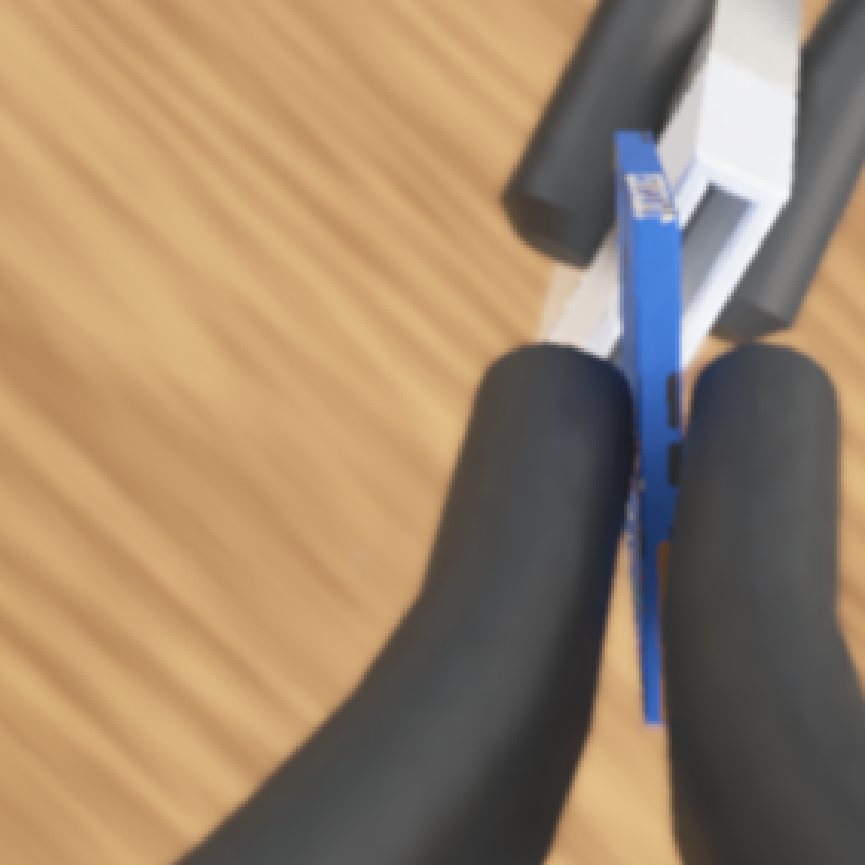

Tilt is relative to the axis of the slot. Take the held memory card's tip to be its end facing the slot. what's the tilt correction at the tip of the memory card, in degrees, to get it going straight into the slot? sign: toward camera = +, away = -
+21°
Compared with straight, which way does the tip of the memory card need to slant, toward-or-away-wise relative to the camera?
Toward the camera
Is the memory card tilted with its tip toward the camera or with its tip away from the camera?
It's tilted 21° with its tip away from the camera.
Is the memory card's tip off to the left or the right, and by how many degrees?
The left, 4°
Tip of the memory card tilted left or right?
Left
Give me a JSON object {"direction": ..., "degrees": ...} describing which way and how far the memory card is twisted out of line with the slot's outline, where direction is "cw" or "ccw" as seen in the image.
{"direction": "ccw", "degrees": 28}
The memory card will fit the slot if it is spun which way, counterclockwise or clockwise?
clockwise
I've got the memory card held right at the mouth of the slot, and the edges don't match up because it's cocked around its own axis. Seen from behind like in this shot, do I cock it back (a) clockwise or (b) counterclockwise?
a
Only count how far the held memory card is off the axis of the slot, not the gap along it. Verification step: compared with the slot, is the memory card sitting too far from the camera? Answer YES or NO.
NO
